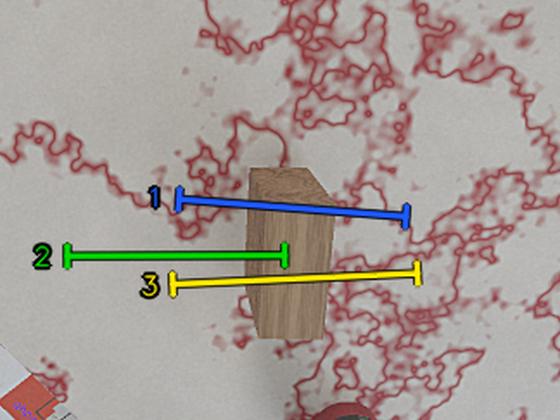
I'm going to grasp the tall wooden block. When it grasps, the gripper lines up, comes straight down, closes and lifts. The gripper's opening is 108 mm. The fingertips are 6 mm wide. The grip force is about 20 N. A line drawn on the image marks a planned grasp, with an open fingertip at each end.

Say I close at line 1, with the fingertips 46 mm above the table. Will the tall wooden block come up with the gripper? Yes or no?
Yes
